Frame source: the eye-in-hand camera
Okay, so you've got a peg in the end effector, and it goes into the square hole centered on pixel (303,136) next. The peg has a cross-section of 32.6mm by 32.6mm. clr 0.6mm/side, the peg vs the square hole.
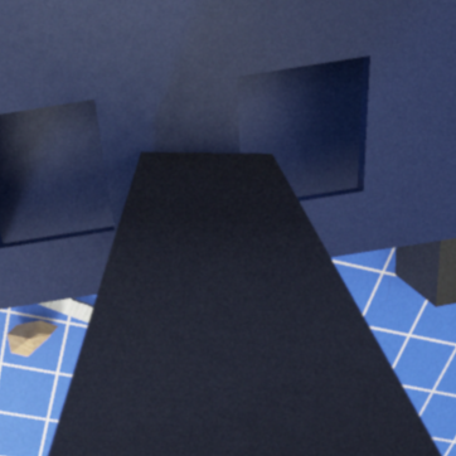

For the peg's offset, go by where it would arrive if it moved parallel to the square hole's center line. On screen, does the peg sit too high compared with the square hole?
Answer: No

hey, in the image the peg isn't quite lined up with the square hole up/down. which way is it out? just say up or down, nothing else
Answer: down

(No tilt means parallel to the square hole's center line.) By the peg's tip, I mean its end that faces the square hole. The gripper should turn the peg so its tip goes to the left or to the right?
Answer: So the tip goes to the left.

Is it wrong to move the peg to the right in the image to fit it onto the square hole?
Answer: No

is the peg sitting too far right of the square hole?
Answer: no

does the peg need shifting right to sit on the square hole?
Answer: yes

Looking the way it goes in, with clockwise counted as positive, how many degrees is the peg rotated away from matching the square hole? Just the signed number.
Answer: +7.7

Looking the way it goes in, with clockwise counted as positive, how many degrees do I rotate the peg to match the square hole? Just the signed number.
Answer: -7.7

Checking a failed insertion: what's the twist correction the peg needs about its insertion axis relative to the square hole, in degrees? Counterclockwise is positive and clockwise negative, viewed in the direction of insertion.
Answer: 7.7°
